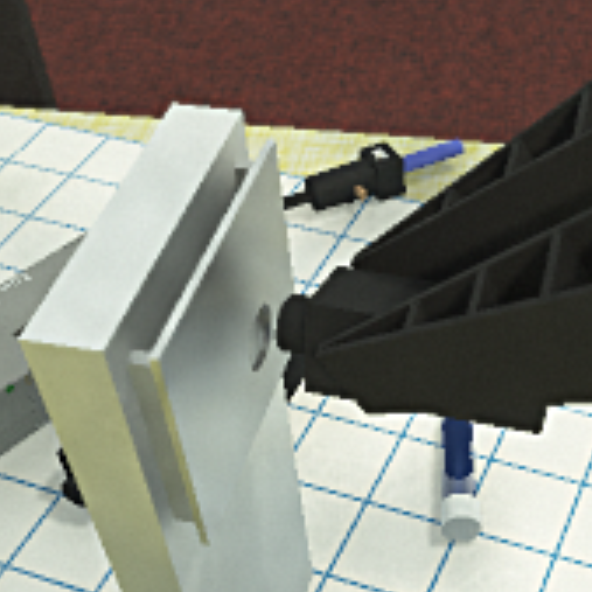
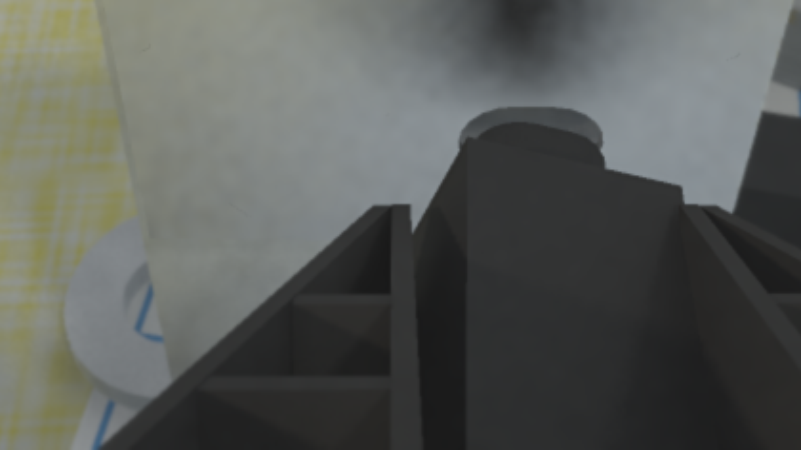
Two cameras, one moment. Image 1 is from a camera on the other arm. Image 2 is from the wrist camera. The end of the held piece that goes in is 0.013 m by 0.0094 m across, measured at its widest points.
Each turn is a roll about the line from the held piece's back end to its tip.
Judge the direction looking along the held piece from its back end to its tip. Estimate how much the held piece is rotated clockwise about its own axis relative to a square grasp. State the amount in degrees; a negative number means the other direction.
+17
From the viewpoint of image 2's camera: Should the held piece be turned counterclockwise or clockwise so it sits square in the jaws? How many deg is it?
Counterclockwise, 17 deg
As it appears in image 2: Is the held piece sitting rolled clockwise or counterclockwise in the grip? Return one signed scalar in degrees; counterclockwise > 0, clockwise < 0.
-17
